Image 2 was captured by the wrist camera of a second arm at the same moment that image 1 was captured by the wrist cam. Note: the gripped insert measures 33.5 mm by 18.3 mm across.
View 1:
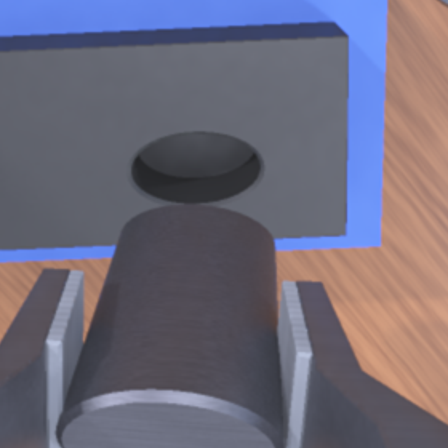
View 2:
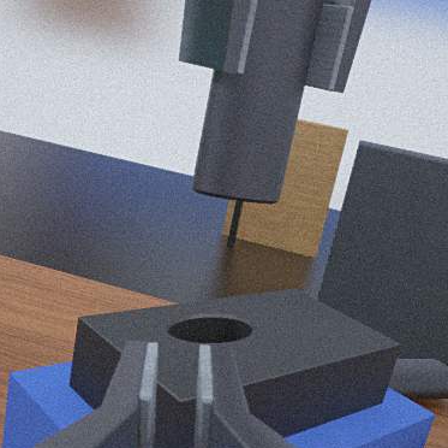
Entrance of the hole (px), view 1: (195,170)
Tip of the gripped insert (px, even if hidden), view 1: (197,240)
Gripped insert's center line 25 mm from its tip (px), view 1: (189,301)
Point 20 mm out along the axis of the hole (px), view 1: (195,196)
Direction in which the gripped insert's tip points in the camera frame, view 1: [0.05, -0.40, 0.91]
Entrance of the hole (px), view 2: (212,327)
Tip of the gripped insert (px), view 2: (236,197)
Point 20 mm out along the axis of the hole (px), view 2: (223,273)
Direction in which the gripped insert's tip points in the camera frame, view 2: [-0.19, 0.95, 0.24]
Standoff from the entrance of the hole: 45.7 mm
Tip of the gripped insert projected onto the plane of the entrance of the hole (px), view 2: (208,326)
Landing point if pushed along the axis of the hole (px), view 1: (199,173)
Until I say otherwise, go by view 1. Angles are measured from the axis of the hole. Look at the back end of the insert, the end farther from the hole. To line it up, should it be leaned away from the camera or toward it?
Toward it
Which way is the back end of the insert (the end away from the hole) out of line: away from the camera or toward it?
Away from the camera
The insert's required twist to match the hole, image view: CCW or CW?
CCW
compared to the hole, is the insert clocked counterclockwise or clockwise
clockwise
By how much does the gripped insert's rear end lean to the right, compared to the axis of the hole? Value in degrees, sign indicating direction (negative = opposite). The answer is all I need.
-3
